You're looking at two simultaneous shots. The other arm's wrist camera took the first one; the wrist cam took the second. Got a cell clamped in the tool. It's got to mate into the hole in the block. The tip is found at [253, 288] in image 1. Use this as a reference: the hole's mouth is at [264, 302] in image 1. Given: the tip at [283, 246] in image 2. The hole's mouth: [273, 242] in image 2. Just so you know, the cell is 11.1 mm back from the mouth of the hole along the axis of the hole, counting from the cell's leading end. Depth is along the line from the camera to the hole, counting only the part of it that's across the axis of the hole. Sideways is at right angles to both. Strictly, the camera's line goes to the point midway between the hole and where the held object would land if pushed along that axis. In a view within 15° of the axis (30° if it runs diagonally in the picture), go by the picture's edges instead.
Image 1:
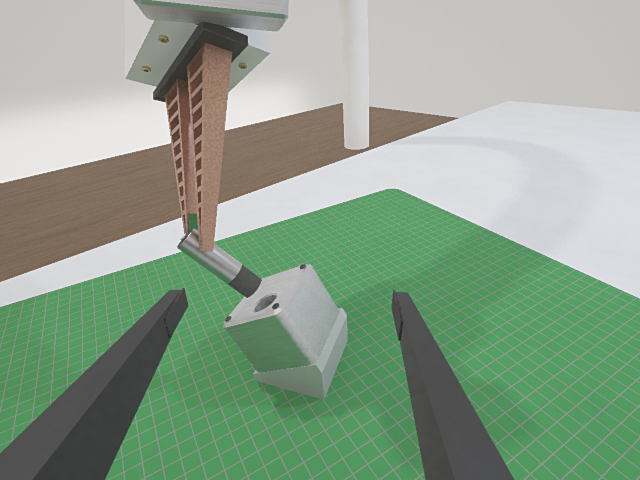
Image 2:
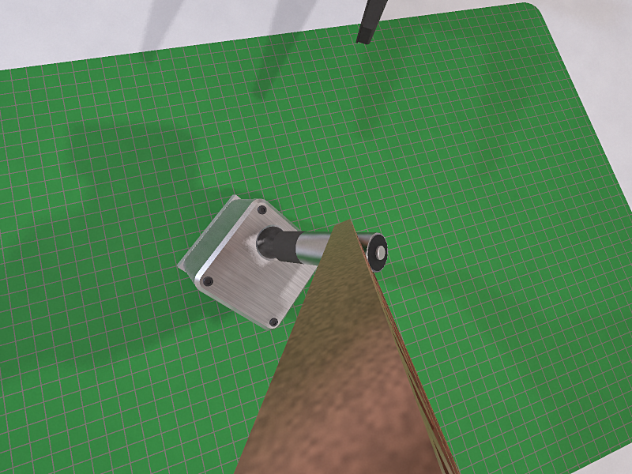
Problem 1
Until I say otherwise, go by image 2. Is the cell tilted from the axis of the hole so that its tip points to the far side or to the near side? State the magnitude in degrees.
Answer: near side, 15°

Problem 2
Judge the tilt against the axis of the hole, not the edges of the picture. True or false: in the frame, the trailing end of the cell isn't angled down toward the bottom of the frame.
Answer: True

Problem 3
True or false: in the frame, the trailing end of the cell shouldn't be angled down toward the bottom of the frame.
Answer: False
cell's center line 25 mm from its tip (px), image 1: [220, 263]
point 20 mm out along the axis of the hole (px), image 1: [246, 276]
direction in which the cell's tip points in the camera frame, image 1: [0.70, 0.61, 0.36]
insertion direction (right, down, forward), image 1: [0.49, 0.82, 0.29]
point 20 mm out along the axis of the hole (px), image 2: [291, 248]
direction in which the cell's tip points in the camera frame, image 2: [-0.74, -0.03, 0.67]
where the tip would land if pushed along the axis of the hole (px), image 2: [274, 243]
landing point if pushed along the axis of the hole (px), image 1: [263, 302]

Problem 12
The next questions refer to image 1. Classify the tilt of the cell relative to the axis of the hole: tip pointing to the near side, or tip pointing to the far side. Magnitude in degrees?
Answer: far side, 1°
